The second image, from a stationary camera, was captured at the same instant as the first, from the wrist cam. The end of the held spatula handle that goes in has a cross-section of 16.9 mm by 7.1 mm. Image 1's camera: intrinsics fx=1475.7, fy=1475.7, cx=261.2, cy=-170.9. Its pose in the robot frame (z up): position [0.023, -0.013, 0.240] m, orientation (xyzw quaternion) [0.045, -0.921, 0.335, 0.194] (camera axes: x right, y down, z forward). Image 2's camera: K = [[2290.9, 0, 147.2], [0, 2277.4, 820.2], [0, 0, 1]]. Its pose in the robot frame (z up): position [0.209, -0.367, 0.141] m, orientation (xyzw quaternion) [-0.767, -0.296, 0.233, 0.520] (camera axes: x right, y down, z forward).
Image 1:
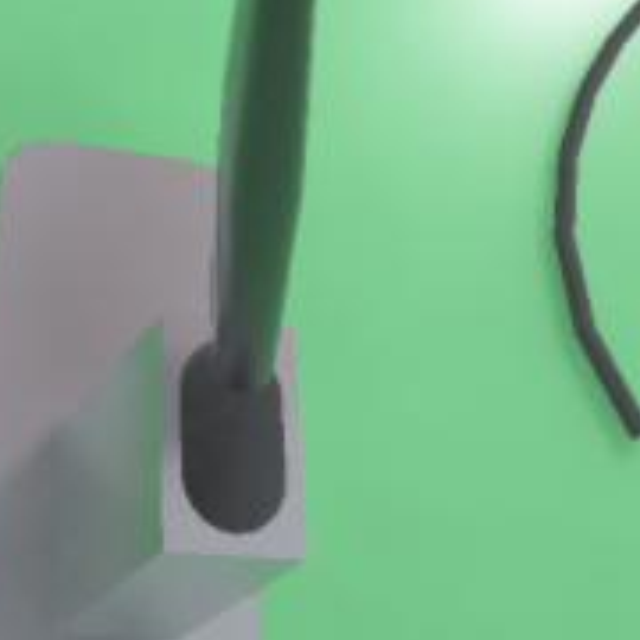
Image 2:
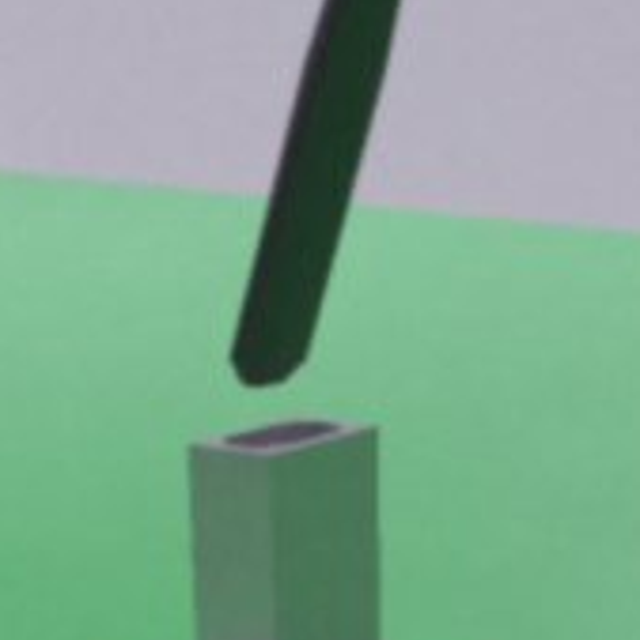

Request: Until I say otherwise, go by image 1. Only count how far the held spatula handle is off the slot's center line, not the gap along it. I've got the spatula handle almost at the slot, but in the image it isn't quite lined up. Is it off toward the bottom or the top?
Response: top
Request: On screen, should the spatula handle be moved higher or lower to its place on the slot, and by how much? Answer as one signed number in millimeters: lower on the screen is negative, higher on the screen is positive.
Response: -8.1 mm
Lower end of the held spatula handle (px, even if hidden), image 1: (240,333)
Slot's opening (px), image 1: (232,432)
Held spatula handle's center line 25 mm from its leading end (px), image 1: (249,253)
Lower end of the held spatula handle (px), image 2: (262,380)
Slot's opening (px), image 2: (283,434)
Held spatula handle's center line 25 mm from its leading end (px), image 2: (299,239)
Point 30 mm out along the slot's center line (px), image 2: (277,257)
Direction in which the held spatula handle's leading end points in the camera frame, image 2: [-0.21, 0.81, 0.54]
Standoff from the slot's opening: 10.8 mm
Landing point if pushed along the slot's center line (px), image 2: (264,444)
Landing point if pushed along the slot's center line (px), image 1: (208,363)
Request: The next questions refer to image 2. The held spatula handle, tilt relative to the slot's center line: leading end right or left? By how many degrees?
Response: 16° left
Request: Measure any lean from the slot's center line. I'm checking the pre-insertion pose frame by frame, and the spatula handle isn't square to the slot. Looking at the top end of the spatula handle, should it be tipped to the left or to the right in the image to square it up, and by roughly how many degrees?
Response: To the left, about 16°
